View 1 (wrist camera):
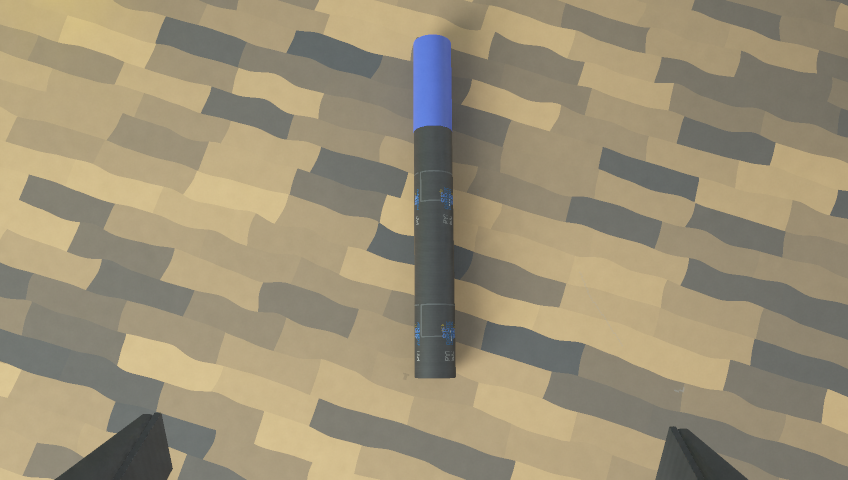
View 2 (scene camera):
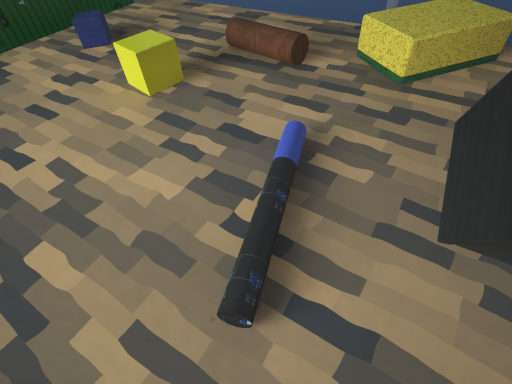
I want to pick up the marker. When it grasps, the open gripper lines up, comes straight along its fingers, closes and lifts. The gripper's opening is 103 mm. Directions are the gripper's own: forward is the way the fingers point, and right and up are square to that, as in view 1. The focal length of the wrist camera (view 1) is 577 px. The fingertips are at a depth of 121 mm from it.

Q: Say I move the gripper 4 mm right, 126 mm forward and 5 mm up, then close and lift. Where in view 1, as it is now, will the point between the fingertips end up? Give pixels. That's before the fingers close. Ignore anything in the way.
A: [431, 205]

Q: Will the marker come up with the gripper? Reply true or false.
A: true

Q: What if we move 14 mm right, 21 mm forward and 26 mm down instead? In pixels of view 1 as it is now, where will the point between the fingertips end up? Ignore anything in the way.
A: [467, 465]

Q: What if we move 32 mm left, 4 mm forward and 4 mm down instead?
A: [268, 445]

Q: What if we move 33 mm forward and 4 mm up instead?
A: [418, 342]

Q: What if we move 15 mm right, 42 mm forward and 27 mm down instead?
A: [466, 411]
